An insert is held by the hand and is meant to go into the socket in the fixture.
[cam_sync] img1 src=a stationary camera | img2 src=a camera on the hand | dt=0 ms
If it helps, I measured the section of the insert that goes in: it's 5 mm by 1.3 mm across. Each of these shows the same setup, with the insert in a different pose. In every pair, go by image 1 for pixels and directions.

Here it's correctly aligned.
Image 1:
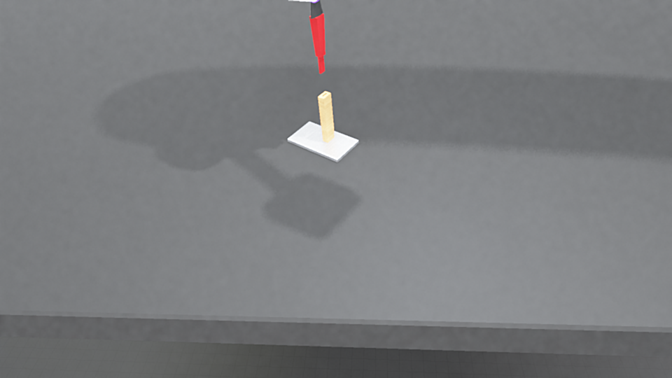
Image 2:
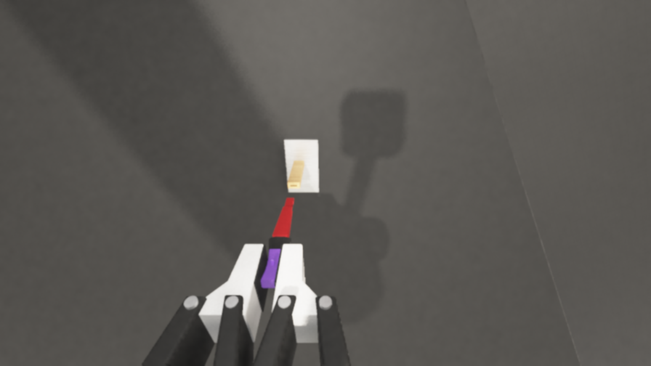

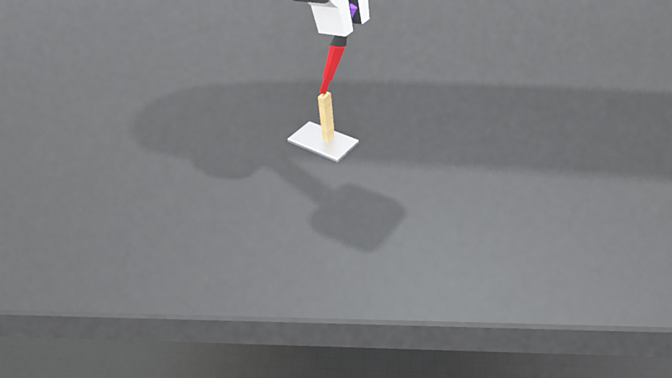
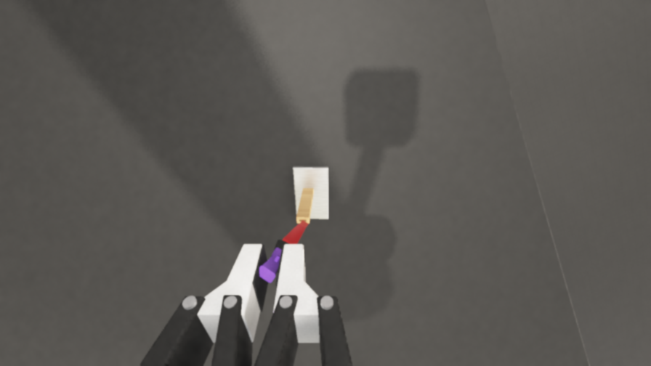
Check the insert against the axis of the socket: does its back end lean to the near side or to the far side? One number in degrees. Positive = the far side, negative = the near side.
-7

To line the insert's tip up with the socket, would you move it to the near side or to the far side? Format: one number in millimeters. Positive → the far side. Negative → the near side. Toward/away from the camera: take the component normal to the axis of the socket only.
1.6
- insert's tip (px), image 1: (322, 93)
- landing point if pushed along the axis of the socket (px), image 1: (323, 95)

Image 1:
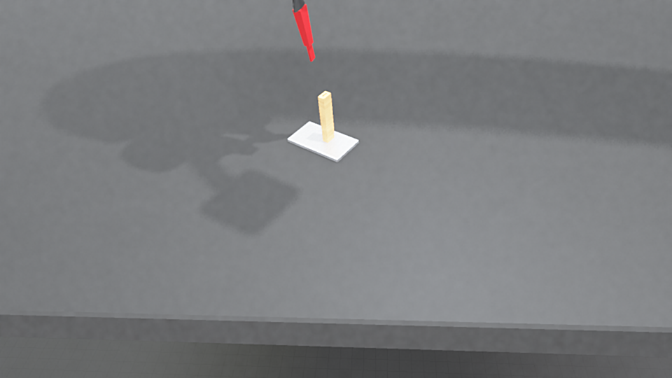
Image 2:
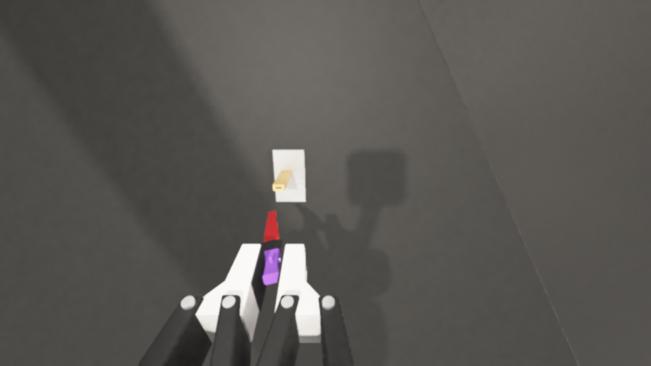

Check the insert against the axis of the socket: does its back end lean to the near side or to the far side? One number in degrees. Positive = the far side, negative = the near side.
-9

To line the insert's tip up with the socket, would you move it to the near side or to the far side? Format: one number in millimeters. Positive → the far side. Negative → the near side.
-5.2
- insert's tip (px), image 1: (312, 59)
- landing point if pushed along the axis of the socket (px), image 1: (316, 91)

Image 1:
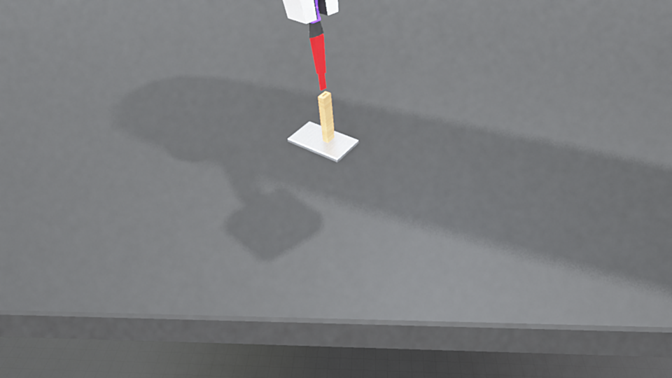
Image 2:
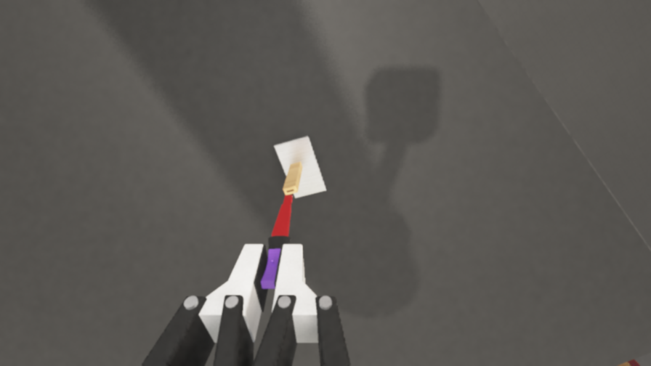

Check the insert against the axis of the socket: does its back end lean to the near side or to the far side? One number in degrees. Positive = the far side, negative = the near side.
1

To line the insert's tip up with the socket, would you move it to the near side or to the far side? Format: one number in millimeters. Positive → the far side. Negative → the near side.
-1.4
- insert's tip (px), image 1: (323, 89)
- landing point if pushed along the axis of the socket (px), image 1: (323, 93)

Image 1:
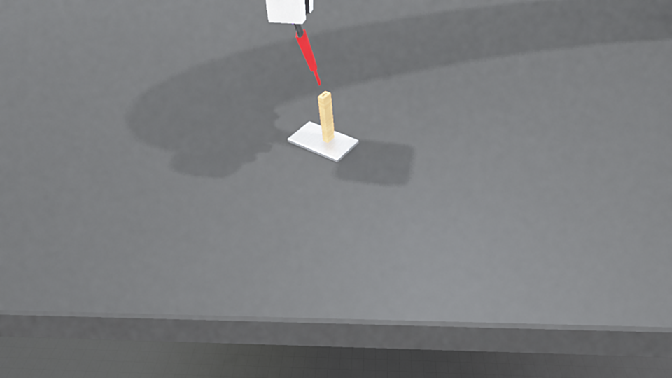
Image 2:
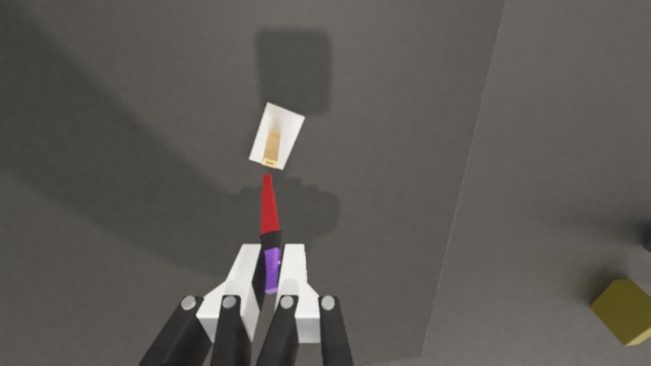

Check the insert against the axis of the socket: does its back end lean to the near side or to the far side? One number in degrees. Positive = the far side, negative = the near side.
-3

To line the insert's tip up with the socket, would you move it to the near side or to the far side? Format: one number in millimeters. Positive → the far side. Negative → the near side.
-2.2
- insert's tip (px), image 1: (319, 83)
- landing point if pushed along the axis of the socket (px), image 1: (320, 93)

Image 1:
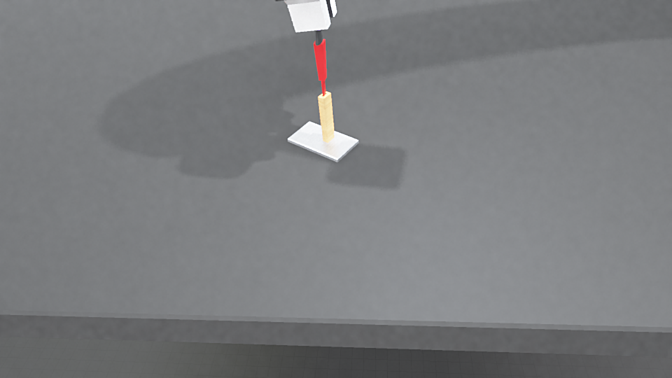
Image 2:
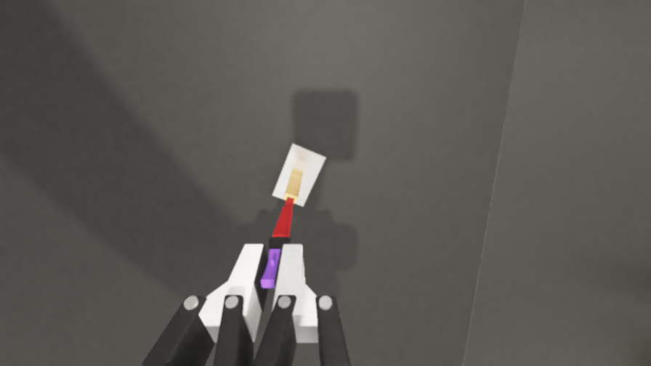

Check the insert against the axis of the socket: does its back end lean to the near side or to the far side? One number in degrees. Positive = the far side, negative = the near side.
0

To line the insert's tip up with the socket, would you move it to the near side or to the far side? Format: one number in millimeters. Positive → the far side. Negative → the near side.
0.0
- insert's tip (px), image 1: (324, 94)
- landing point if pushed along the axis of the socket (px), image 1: (324, 94)
